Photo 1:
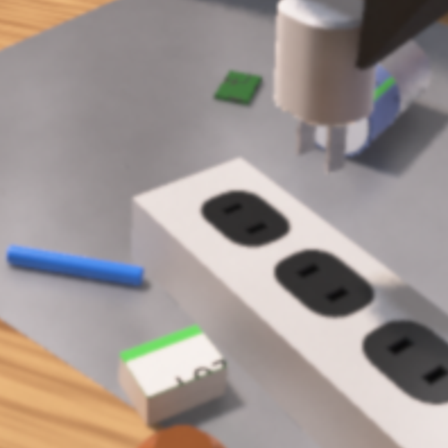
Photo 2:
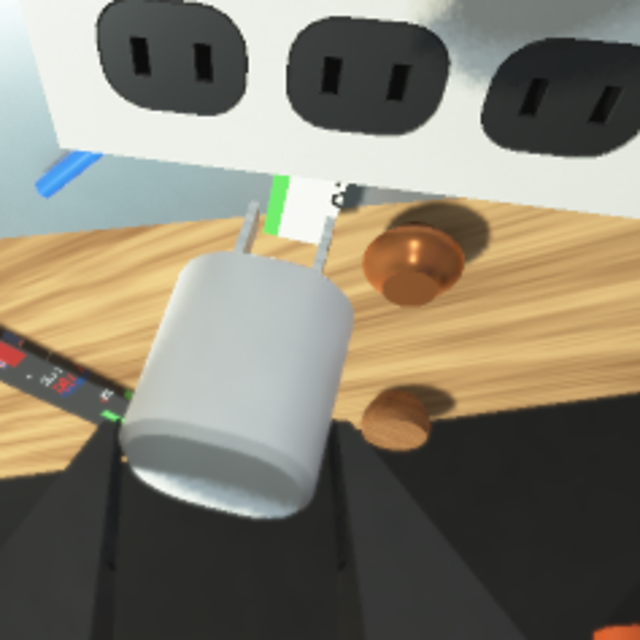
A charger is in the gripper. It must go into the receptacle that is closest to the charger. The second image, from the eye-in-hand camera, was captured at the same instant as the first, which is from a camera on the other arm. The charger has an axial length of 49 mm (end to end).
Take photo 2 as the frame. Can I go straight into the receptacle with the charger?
Not yet. Swing the charger's tail end 4° right, pivoting on its leading end. Move the charger 8.3 mm right and 0.5 mm away from the camera. Then guide it straight in.

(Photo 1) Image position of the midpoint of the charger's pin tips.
[319, 161]

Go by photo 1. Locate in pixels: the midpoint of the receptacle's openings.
[323, 281]

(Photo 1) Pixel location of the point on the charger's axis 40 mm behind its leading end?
[327, 34]

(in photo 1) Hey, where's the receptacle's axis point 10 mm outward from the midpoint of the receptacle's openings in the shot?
[326, 255]

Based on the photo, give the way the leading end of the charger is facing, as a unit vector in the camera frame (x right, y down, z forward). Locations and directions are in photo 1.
[-0.01, 0.93, 0.36]

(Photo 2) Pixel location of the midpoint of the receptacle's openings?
[364, 80]

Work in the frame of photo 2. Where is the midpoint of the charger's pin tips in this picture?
[291, 221]

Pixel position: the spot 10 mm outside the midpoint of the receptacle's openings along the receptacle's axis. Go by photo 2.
[359, 116]

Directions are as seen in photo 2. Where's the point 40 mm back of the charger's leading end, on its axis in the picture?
[229, 424]

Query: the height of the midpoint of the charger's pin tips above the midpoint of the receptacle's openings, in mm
38.0 mm

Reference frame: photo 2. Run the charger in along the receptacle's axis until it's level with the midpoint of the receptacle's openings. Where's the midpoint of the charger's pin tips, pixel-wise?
[321, 72]

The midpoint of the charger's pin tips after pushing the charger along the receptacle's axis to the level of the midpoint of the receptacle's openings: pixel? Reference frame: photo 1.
[307, 265]
